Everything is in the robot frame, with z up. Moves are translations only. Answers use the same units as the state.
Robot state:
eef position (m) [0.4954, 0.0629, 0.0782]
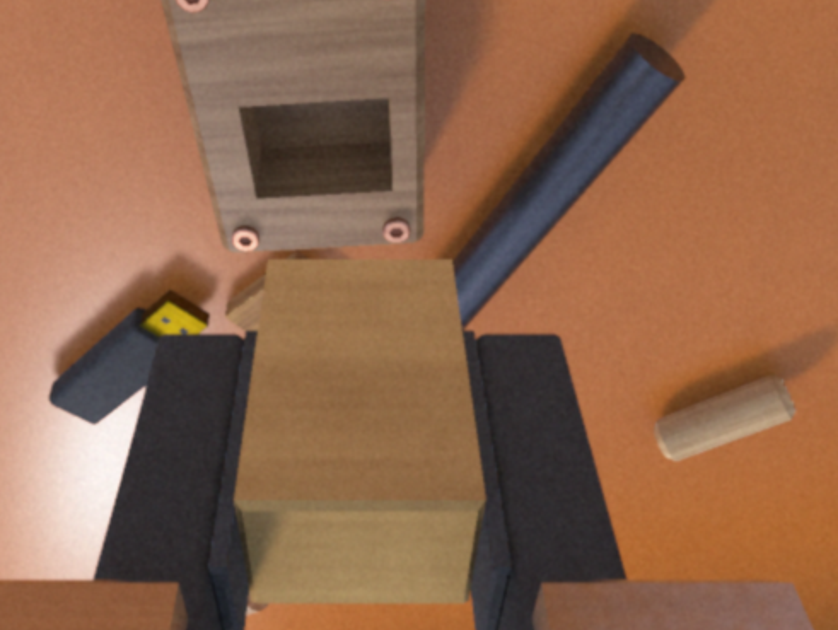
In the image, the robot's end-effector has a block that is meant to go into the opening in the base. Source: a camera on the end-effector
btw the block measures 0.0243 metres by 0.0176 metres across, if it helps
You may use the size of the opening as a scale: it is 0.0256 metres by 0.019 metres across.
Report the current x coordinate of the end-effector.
0.4954 m
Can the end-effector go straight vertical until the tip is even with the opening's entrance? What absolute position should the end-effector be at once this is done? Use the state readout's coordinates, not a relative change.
[0.4954, 0.0629, 0.0338]
